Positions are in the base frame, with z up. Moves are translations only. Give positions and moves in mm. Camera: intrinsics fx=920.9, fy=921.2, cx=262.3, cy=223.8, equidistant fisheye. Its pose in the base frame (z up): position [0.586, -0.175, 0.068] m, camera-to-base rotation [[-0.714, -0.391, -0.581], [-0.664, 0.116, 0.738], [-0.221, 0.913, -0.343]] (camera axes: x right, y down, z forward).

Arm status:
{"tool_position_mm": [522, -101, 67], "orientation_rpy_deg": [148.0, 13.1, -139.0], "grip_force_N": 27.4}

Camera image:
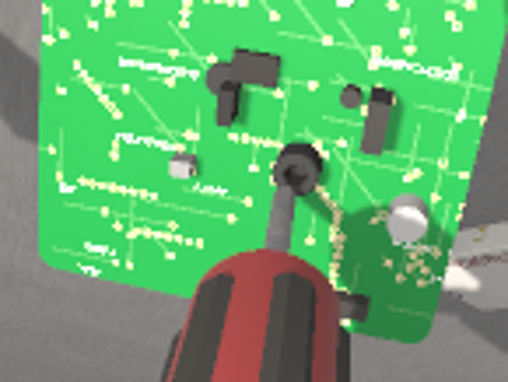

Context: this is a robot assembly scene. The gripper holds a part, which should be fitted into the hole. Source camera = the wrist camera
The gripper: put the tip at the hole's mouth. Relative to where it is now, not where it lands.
[0, -1, -4]
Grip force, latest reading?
27.4 N
